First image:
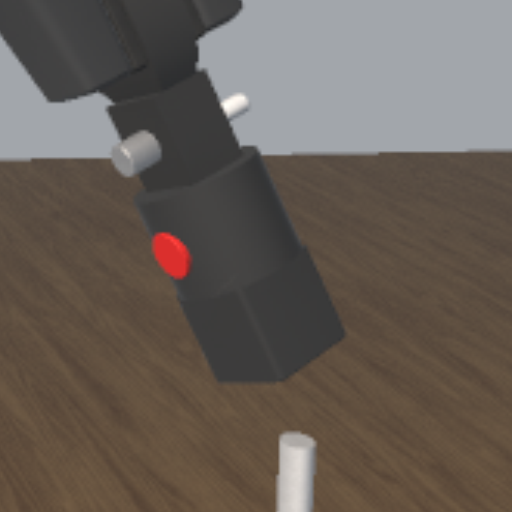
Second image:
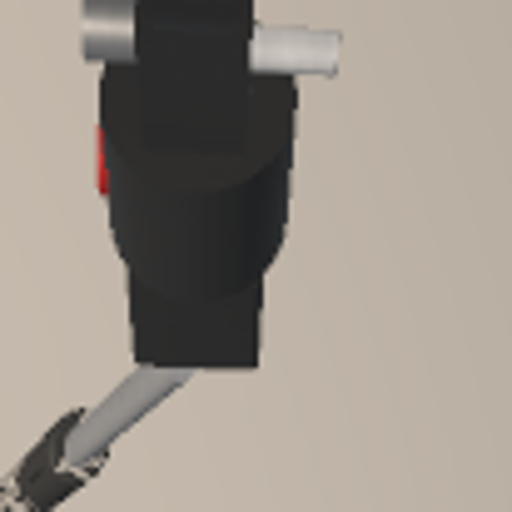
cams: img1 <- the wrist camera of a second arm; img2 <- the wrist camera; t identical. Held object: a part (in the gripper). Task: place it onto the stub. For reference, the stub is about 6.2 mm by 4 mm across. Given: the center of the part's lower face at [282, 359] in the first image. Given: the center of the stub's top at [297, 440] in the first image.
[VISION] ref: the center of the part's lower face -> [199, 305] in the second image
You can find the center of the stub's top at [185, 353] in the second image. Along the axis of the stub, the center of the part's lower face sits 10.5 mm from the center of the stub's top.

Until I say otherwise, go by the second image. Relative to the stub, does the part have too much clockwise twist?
No.
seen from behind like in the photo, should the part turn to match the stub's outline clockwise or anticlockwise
clockwise
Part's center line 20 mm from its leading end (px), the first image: [212, 212]
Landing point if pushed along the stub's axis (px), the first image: [278, 442]
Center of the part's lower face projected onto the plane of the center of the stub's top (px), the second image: [164, 339]
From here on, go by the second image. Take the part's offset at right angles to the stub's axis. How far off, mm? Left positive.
2.2 mm
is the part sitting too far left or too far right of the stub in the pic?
too far left
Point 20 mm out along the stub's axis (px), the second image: [259, 287]
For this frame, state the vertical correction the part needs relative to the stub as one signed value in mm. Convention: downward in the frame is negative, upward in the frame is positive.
-1.1 mm
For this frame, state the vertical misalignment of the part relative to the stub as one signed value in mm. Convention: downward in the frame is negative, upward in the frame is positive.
+1.1 mm
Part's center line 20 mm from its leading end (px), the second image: [198, 144]
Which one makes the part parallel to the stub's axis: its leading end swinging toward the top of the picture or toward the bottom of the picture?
Up
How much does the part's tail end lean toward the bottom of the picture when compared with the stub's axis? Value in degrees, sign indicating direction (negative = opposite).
-18
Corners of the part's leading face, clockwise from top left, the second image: [142, 238], [264, 245], [258, 374], [132, 367]
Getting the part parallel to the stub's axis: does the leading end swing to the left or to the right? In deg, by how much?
19° left
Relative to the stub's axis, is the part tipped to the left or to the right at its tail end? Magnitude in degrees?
19° left
